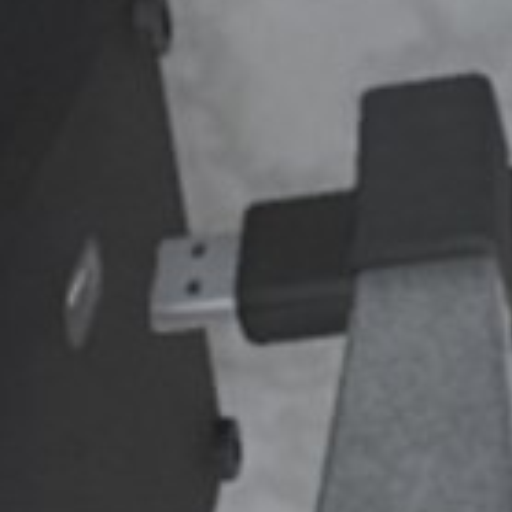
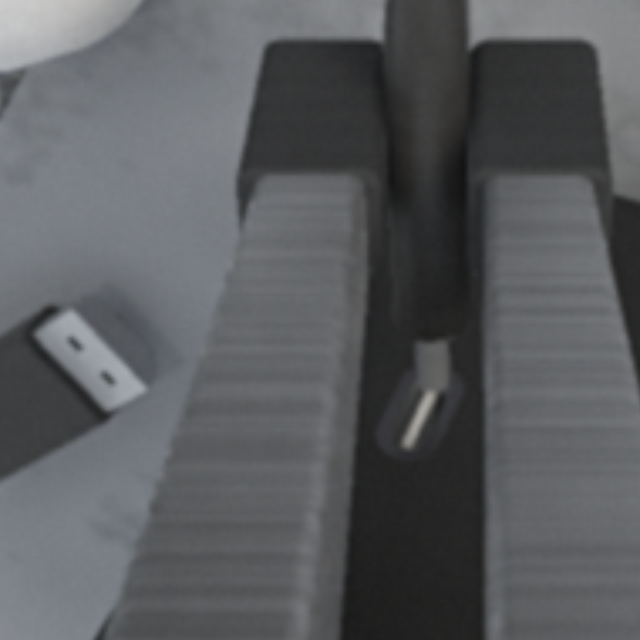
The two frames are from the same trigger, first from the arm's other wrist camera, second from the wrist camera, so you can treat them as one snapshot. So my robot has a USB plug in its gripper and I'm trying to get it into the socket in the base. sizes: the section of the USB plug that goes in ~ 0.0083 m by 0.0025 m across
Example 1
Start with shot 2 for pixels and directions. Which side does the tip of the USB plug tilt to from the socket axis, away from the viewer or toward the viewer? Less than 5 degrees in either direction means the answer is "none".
none
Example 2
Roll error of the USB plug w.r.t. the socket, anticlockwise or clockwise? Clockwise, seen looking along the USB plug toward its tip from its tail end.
anticlockwise
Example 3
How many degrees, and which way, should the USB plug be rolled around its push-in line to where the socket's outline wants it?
18° clockwise.
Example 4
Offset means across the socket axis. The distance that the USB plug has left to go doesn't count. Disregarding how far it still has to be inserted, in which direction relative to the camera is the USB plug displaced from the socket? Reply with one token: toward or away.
away
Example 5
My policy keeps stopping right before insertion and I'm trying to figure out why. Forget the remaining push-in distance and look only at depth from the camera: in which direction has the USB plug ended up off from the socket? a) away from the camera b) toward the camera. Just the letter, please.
a
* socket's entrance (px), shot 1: (83,291)
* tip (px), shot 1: (158,285)
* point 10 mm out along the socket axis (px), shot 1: (215,283)
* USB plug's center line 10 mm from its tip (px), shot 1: (287,268)
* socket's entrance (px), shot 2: (420,411)
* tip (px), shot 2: (434,357)
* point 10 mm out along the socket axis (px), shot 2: (431,320)
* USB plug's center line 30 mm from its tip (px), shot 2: (427,47)
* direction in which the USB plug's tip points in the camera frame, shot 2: [0.00, 0.85, 0.52]
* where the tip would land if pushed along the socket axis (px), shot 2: (427,405)
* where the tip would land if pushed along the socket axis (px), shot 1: (86,290)
